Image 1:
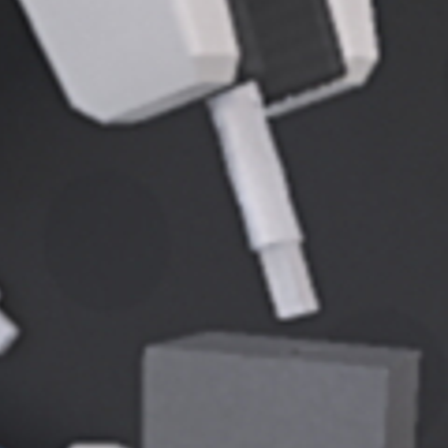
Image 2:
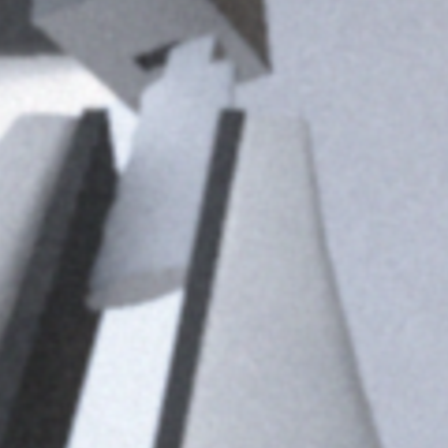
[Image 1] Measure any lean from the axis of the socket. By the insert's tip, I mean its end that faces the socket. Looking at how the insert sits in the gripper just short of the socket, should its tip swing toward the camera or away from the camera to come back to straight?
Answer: Its tip should swing 5° away from the camera.

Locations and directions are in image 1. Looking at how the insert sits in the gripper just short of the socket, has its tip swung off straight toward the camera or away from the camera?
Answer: Its tip has swung 5° toward the camera.

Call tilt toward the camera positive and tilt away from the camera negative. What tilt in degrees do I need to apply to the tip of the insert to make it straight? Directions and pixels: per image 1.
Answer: -5°

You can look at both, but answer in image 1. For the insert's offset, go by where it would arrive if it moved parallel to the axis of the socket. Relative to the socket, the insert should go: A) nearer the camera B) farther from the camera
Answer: A

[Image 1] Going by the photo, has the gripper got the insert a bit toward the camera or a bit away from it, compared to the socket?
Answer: A bit away from the camera, 5.1 mm.

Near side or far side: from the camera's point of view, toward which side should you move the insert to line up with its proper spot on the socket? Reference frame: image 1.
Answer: Near side

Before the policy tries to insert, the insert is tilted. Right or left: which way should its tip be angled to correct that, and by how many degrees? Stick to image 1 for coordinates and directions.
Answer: Left, 19 degrees

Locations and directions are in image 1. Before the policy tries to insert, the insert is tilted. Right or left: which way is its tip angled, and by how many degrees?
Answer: Right, 19 degrees

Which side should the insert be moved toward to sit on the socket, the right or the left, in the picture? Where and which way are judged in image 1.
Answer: right
